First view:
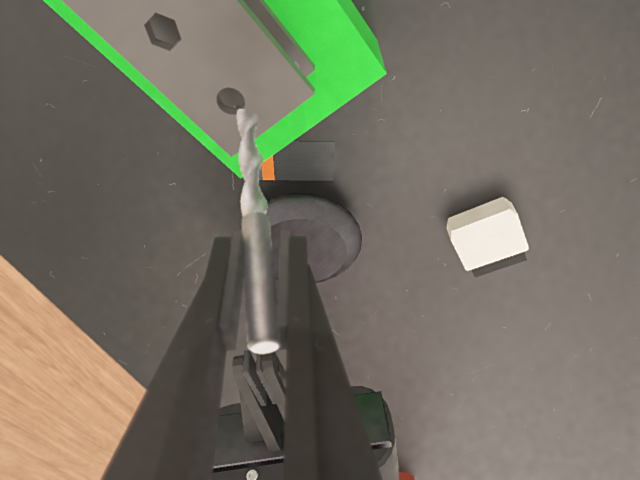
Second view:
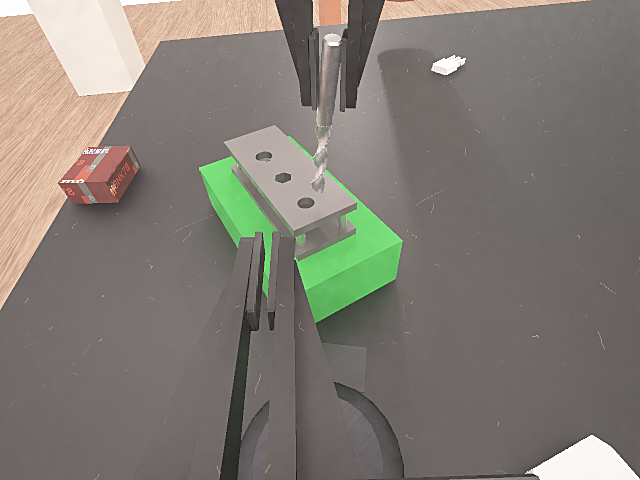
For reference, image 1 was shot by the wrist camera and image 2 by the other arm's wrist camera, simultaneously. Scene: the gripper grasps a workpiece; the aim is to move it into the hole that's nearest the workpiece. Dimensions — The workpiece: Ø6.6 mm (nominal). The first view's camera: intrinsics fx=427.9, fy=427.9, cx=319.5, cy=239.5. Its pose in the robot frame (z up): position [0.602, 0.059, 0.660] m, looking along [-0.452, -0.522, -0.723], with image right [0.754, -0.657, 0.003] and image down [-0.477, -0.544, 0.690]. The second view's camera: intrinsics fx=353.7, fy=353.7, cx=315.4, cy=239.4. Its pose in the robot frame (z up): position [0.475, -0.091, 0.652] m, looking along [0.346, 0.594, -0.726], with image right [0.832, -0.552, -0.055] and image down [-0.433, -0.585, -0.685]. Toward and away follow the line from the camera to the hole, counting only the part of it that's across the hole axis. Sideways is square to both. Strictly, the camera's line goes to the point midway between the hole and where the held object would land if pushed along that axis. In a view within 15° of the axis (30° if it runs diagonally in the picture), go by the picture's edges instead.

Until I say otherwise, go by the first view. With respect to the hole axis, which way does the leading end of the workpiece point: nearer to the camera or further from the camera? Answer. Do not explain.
nearer

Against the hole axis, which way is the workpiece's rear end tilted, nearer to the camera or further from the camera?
further

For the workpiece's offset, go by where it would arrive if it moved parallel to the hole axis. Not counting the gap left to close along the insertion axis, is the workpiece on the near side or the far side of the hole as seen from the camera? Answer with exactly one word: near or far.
near

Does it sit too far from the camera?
No.

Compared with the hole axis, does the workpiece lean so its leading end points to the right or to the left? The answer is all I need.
left

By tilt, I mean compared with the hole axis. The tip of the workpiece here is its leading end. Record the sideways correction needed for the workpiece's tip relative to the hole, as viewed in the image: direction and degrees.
Right, 11°
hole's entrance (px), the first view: (230, 101)
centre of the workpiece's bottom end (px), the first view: (247, 114)
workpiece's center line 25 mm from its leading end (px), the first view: (252, 174)
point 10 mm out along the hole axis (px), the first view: (225, 116)
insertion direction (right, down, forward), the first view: [0.00, -0.69, 0.72]
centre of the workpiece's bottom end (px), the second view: (317, 189)
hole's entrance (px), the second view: (305, 202)
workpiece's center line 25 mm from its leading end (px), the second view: (321, 151)
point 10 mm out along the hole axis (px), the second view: (304, 187)
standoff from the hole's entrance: 9 mm
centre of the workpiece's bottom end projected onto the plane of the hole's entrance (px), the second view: (318, 203)
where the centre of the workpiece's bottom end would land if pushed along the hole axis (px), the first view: (251, 100)

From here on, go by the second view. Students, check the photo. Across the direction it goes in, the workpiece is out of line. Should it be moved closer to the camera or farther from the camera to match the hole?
Farther

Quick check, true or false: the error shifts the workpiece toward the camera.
True

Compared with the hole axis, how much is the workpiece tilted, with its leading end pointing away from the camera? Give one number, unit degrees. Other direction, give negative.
11

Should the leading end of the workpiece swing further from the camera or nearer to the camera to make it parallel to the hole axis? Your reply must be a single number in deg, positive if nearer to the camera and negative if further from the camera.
11
